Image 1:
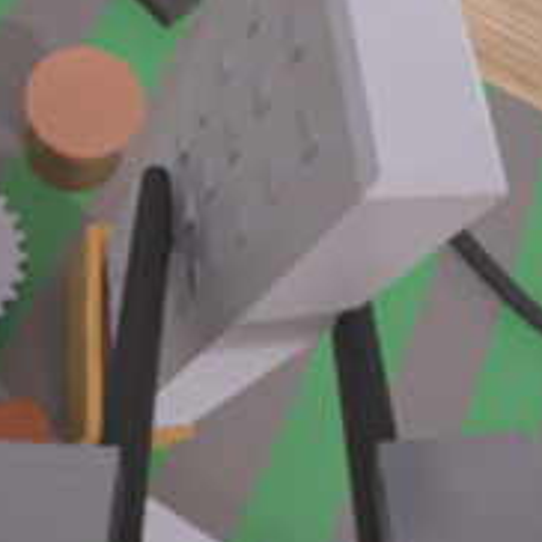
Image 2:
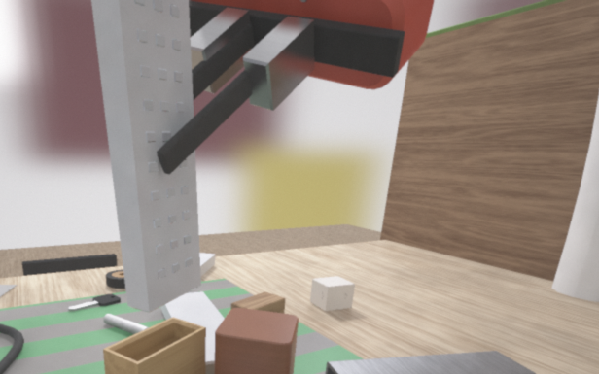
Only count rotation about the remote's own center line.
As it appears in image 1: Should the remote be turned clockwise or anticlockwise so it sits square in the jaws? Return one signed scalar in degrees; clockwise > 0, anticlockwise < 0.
5

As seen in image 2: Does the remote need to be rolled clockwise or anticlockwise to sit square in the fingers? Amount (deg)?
5 degrees clockwise
